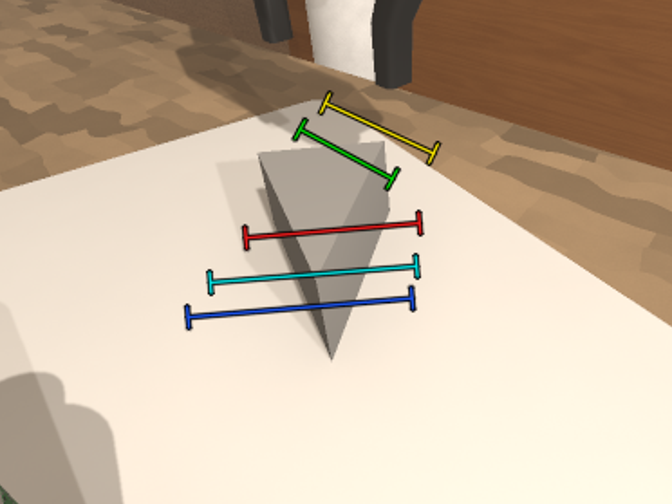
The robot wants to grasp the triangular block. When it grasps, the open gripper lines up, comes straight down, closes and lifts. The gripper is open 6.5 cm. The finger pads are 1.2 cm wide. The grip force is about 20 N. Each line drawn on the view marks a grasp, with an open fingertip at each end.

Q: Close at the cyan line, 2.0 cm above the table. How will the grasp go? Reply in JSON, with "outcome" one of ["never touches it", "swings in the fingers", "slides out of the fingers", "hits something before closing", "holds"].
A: {"outcome": "holds"}
